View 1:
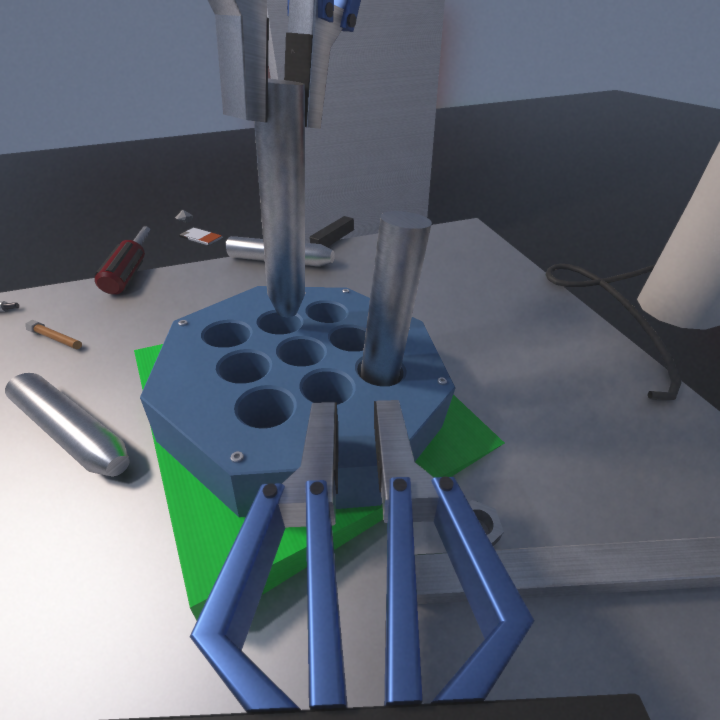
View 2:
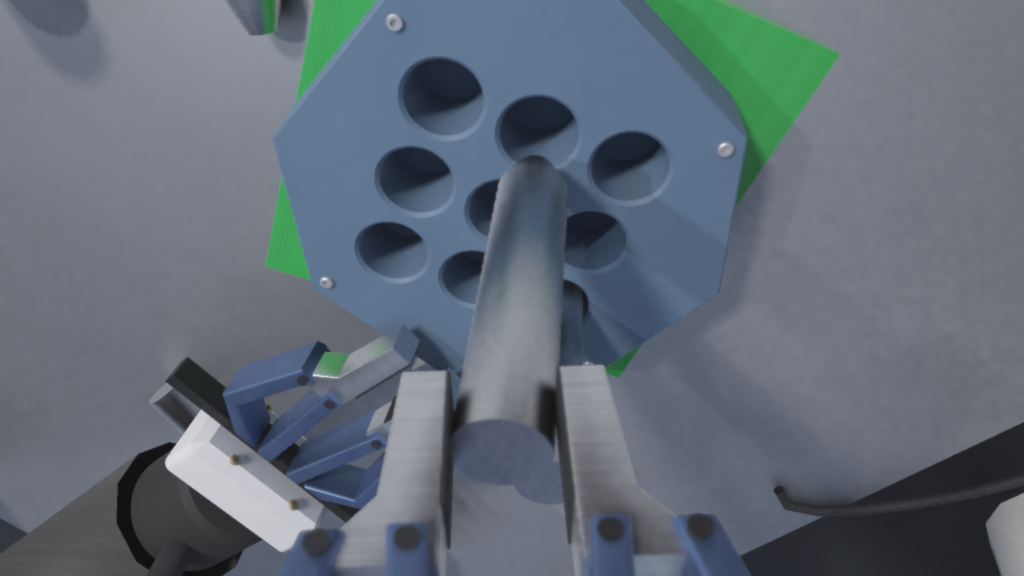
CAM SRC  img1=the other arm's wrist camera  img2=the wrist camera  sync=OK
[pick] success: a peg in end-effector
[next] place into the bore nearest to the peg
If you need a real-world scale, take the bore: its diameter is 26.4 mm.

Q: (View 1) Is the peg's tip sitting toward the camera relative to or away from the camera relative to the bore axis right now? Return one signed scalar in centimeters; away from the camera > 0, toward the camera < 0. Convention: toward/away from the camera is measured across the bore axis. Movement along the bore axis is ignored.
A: -0.58
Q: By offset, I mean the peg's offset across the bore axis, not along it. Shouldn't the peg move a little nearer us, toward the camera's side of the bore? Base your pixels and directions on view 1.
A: No
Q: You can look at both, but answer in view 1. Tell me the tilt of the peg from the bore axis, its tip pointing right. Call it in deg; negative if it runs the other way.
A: 0.4
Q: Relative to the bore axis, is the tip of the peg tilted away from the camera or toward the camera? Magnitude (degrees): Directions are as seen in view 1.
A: Away, 1.1°
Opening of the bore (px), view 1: [280, 321]
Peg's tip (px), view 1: [287, 311]
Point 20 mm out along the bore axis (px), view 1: [279, 293]
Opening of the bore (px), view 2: [538, 135]
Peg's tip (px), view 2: [535, 171]
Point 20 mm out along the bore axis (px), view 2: [536, 166]
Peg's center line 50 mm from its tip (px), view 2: [523, 266]
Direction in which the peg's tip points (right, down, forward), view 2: [0.09, -0.64, 0.77]
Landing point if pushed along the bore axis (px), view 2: [536, 155]
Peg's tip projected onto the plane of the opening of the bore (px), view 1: [287, 326]
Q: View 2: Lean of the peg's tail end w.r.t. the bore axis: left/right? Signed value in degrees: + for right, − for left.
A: -1.0
